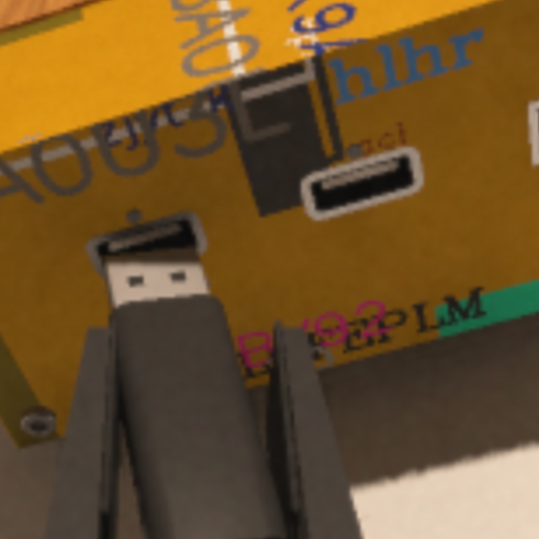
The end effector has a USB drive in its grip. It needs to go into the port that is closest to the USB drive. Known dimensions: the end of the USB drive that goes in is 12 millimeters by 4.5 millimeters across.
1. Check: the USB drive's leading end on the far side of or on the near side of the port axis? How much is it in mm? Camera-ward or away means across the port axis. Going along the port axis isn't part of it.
0.7 mm to the far side
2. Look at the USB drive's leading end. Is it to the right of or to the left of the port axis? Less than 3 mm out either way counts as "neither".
neither
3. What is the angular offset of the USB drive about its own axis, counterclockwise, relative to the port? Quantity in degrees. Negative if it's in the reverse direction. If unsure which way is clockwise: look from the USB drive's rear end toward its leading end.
-17.0
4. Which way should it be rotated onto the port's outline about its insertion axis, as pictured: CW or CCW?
CCW
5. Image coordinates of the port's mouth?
(147, 246)
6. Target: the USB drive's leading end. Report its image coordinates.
(150, 263)
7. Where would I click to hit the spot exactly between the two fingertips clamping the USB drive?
(194, 376)
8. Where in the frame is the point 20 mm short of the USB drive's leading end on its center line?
(175, 372)
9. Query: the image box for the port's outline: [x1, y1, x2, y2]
[93, 217, 199, 273]
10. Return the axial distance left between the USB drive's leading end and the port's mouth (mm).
2.7
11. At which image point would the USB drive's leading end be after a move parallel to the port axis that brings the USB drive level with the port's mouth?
(149, 250)
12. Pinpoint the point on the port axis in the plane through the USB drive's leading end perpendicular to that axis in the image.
(148, 259)
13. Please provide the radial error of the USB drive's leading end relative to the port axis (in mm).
0.7
